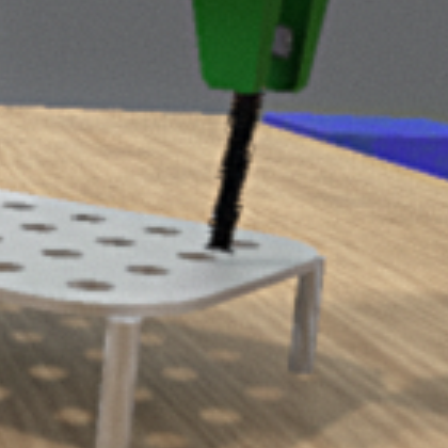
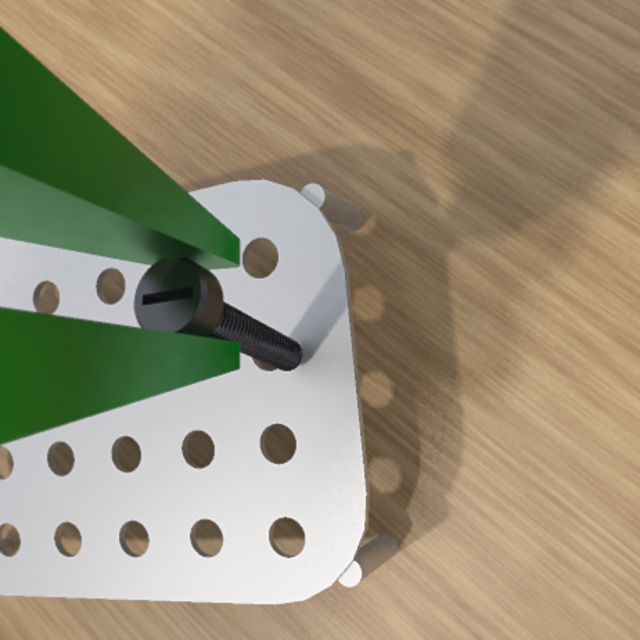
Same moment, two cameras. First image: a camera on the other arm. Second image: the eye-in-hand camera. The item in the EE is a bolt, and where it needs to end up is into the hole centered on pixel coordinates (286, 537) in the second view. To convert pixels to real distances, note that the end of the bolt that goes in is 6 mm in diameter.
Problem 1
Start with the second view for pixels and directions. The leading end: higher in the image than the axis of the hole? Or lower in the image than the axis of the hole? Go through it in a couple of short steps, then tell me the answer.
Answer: Leading end at (288,355), hole at (286,537)
Gap along the axis ≈ 1.9 mm
Pushed straight in, it lands at (292,355)
Its miss has a component of 175.7 px up in the image
Scale that way ≈ 5.58 px/mm
Offset = 175.7 / 5.58 = 31.5 mm
Answer: higher

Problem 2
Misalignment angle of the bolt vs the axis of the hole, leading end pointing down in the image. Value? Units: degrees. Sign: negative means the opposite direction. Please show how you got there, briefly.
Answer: Leading end at (288,355)
30 mm back along its center line: (202,313)
If it were straight, that would be at (199,353)
The difference has a component of 37.4 px up in the image
At about 7.0 px/mm, that's 37.4 / 7.0 = 5.3 mm
Its rear end leans asin(5.3 / 30) = 10° that way, so its leading end points down in the image
Answer: 10

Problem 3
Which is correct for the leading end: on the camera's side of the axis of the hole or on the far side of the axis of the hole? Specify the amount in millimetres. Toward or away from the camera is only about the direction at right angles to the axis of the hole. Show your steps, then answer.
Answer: The second view: leading end at (288,355), hole at (286,537)
The first view: leading end at (218,251), hole at (90,285)
Let g be the gap along the axis, d the offset away from the second view's camera, and s the offset downward in the second view
s ≈ -31.5 mm
In the second view it looks -13.8 mm out along the axis: 0.47 g + 0.86 d + 0.21 s = -13.8
In the first view it looks 7.2 mm out along the axis: 0.98 g + 0.09 d - 0.2 s = 7.2
Solving: g = 1.8 mm, d = -9.3 mm
Answer: 9.3 mm to the camera's side

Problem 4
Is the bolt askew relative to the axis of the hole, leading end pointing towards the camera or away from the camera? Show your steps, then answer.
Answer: Leading end at (288,355)
30 mm back along its center line: (202,313)
If it were straight, that would be at (199,353)
The difference has a component of 10.3 px towards the camera
At about 6.17 px/mm, that's 10.3 / 6.17 = 1.7 mm
Its rear end leans asin(1.7 / 30) = 3° that way, so its leading end points away from the camera
Answer: away
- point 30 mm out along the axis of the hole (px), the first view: (104,87)
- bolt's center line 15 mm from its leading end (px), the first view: (235,164)
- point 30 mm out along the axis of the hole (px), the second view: (199,579)
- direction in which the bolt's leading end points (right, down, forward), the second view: [0.42, 0.16, 0.90]
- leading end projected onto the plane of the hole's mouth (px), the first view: (217,261)

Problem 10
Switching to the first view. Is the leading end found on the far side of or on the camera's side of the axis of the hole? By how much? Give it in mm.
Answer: 26.0 mm to the far side

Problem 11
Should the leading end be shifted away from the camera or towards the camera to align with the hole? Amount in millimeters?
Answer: 26.0 mm towards
